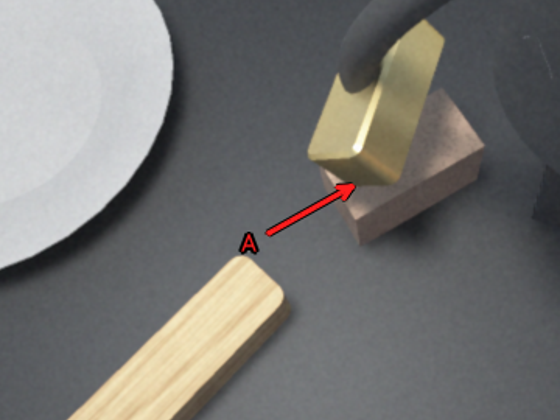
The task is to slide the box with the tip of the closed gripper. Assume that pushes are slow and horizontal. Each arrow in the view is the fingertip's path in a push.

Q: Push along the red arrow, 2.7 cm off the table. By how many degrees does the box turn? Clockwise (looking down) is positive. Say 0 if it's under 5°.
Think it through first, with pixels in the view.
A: The push goes from (268, 233) to (351, 186).
In the view, it goes mostly right.
The center of mass is at (400, 168). Projected to the push's height, it's at (400, 159).
The push's line passes through the center of mass.
Pushing right, through the center of mass, slides it with almost no turn.
Answer: 0
